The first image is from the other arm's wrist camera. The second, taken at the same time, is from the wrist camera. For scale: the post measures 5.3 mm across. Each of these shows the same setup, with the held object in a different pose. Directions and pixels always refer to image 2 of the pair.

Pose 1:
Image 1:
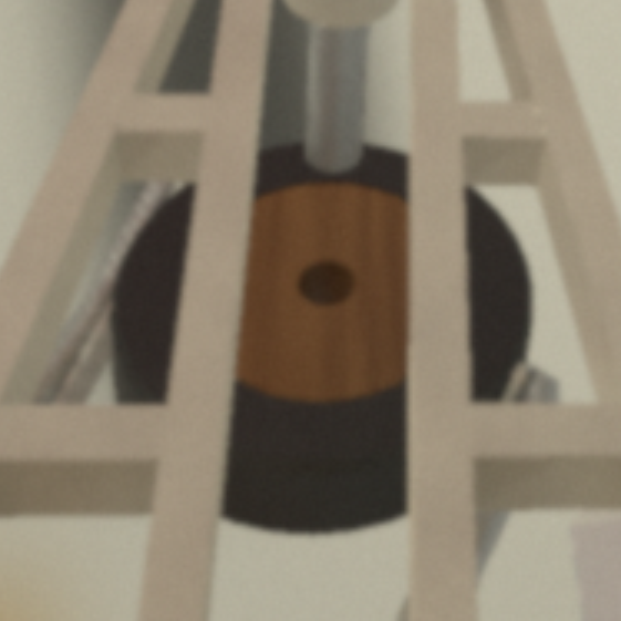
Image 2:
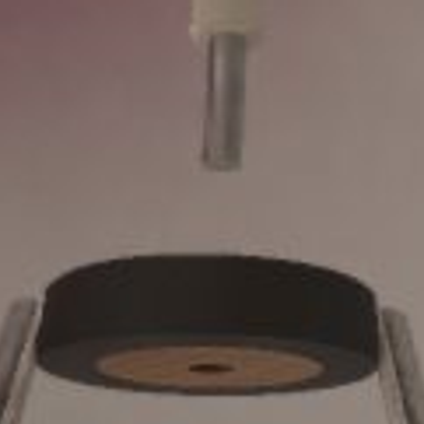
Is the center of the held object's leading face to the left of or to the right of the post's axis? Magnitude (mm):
0 mm

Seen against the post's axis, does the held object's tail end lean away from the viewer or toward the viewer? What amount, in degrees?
0°

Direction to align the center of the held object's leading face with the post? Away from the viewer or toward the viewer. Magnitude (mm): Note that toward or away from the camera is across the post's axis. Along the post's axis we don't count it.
0 mm
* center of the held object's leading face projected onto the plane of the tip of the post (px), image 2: (221,166)
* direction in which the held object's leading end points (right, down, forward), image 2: [-0.01, -0.90, 0.43]

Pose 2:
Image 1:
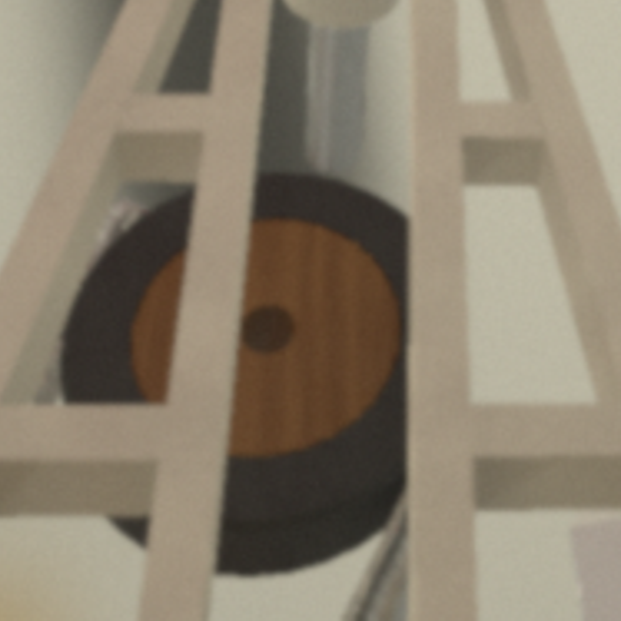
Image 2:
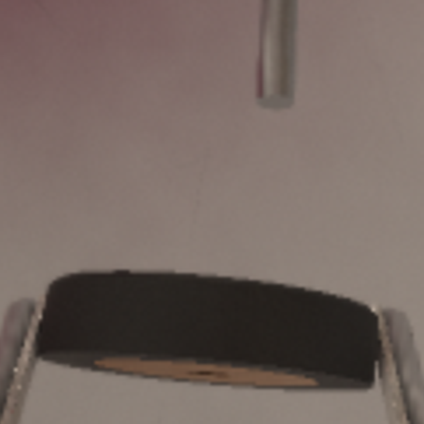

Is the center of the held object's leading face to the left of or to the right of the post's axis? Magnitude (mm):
7 mm left

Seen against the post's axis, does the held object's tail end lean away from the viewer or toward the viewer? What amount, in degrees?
6° away

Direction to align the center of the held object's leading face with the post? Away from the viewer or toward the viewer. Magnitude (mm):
1 mm away
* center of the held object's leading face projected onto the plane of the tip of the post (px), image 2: (227,97)
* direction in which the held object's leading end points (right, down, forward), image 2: [0.08, -0.94, 0.35]

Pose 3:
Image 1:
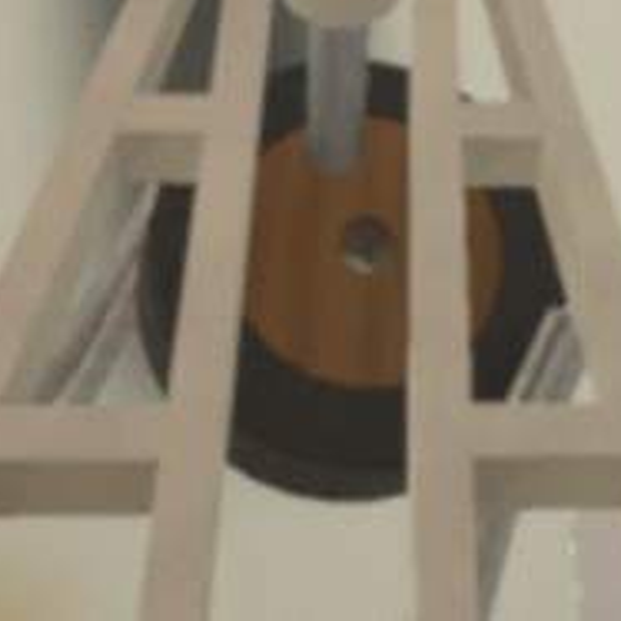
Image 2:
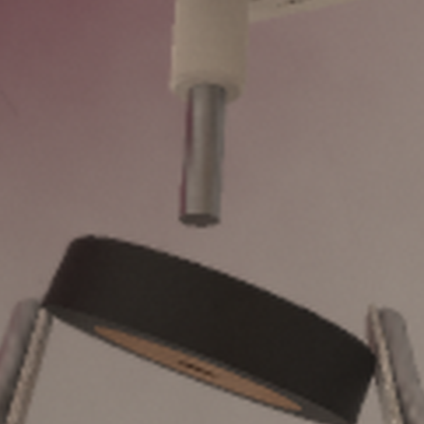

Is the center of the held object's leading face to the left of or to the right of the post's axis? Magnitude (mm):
4 mm right

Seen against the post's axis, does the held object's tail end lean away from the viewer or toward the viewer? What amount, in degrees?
8° away

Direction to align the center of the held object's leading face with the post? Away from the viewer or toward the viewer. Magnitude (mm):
1 mm toward
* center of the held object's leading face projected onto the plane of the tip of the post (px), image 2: (230,223)
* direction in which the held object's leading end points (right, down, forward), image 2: [0.34, -0.87, 0.37]

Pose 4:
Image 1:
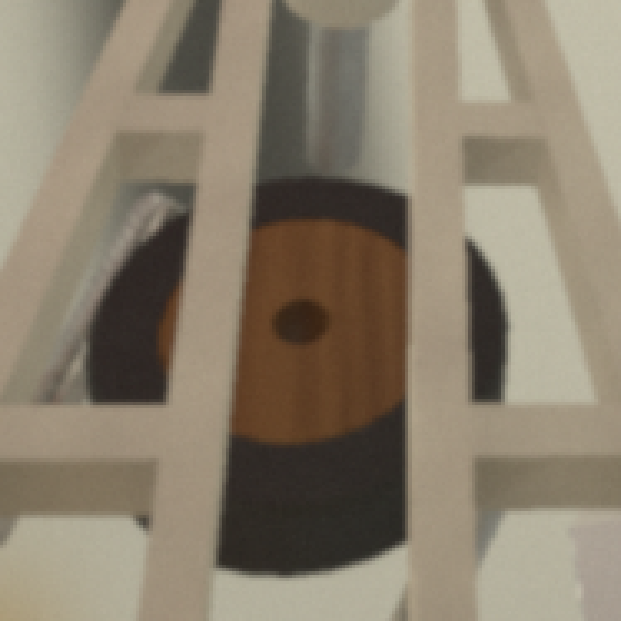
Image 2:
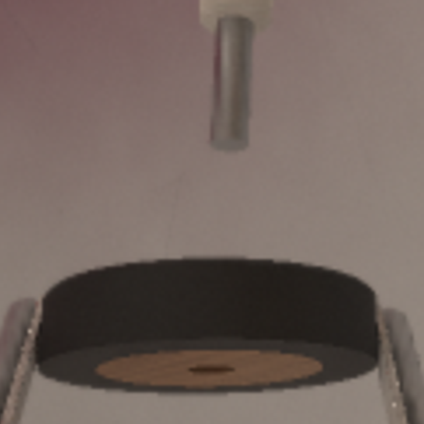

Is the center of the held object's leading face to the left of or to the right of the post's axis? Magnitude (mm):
1 mm left

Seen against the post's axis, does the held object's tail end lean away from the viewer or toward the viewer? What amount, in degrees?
1° away

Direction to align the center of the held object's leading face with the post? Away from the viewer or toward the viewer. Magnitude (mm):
2 mm away
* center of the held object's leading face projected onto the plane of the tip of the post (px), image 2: (221,138)
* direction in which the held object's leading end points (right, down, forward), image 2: [-0.04, -0.91, 0.41]

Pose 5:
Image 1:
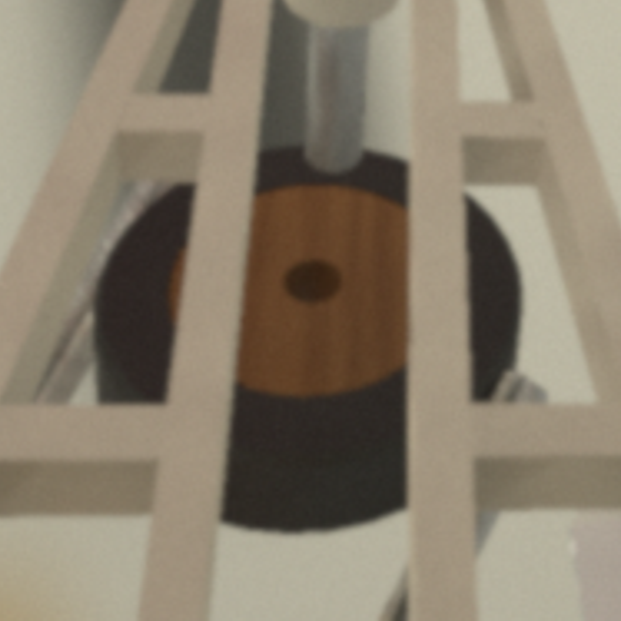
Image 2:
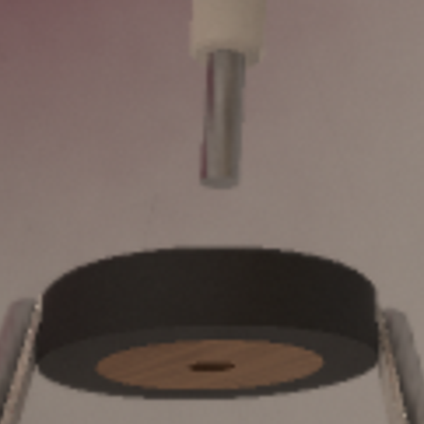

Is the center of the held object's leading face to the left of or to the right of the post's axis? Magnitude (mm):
0 mm

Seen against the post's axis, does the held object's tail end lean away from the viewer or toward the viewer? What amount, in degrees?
2° toward

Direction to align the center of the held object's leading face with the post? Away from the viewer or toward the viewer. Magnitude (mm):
2 mm away
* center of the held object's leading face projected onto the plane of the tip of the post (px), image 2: (219,177)
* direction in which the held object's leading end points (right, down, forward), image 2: [-0.05, -0.89, 0.46]
